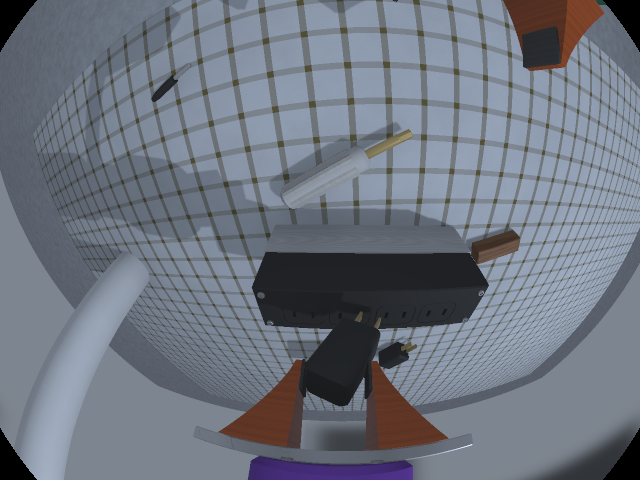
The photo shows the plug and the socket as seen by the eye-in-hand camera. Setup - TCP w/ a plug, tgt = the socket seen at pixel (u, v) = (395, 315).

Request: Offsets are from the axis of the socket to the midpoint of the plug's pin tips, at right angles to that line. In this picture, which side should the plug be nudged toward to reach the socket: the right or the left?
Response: It should be nudged toward the right.

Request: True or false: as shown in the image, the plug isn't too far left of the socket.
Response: False

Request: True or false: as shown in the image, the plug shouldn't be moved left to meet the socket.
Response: True

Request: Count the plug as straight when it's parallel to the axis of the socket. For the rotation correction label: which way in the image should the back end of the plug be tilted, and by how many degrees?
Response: Right, 22°

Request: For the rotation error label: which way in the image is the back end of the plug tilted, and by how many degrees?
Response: Left, 22°

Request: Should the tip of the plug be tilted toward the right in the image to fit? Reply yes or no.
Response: no

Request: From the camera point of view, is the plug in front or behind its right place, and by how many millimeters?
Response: In front, 8.8 mm

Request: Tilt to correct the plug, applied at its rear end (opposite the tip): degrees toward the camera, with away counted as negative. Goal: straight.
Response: -19°

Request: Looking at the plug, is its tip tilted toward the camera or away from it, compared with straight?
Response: away

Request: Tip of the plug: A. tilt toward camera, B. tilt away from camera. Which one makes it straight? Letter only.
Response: A
